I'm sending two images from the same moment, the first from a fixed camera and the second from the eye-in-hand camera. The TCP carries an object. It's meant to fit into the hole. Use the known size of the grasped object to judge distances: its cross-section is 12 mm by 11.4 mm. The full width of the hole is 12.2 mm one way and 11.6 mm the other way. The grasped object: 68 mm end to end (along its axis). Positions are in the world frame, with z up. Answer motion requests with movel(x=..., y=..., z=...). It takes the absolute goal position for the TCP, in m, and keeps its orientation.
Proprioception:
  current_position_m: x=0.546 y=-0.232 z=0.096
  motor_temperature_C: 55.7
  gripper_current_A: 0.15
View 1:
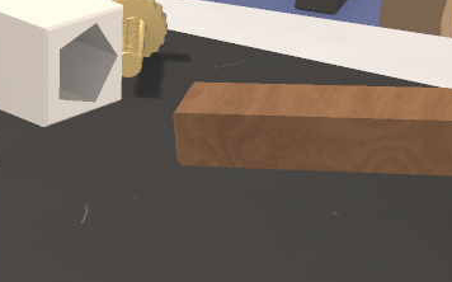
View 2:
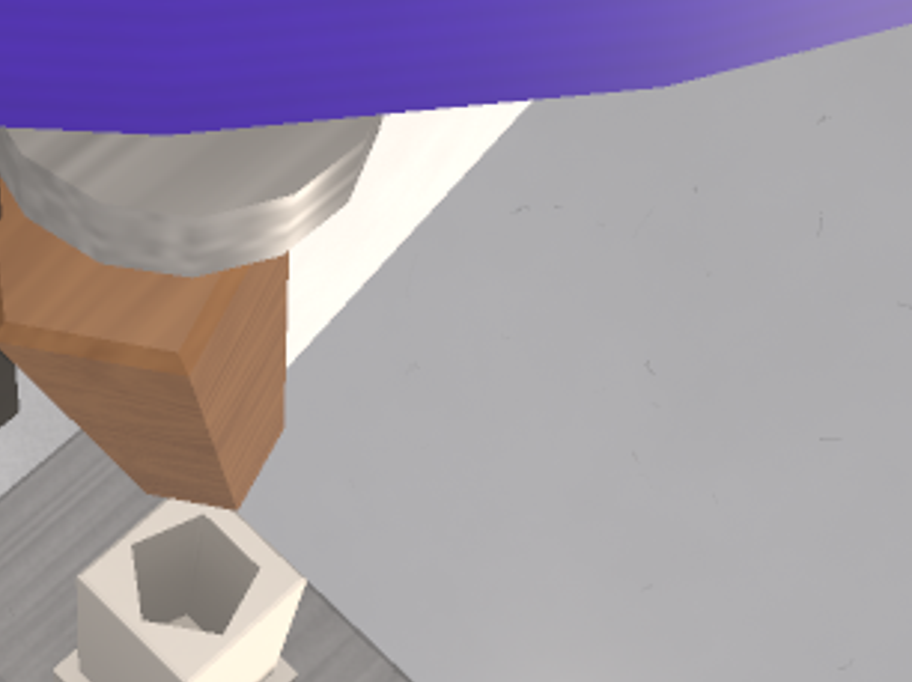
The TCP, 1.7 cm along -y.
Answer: movel(x=0.546, y=-0.249, z=0.096)
